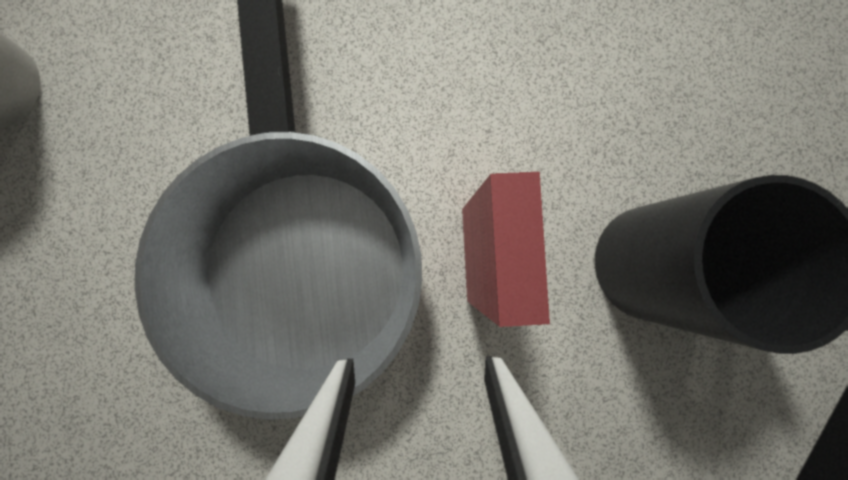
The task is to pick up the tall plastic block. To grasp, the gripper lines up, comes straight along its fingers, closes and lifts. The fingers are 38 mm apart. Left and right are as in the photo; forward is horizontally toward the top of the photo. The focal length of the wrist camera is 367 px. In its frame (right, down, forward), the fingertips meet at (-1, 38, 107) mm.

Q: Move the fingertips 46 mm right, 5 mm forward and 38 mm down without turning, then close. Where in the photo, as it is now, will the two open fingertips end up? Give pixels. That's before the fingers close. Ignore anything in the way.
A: (486, 327) and (581, 326)

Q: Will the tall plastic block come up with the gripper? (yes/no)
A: no

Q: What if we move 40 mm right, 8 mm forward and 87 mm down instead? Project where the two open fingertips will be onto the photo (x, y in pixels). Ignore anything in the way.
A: (459, 307) and (530, 306)

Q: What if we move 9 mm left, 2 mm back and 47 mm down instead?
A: (352, 342) and (442, 341)

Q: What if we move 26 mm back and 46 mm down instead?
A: (373, 402) and (465, 400)

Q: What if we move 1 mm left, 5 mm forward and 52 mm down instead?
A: (374, 324) and (461, 322)

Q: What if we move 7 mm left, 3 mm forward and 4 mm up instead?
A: (327, 363) and (462, 360)

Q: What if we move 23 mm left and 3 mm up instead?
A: (272, 373) and (406, 370)

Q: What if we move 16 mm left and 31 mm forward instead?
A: (300, 263) and (428, 262)

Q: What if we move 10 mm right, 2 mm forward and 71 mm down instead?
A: (401, 322) and (479, 321)
